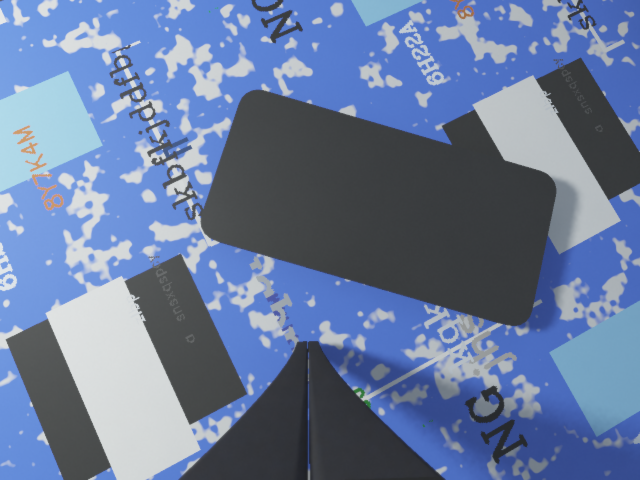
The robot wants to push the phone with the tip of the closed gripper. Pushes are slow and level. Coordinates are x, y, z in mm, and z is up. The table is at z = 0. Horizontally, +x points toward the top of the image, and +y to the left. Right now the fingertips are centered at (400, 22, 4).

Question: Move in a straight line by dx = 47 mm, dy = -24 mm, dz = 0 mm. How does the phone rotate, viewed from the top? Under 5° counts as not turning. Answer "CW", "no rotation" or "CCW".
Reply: no rotation

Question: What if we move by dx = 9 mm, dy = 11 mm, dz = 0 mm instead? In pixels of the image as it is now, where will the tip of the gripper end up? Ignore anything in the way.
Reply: (282, 323)

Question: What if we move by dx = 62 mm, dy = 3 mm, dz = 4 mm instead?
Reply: (301, 202)

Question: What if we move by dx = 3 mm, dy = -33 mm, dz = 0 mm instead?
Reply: (382, 338)
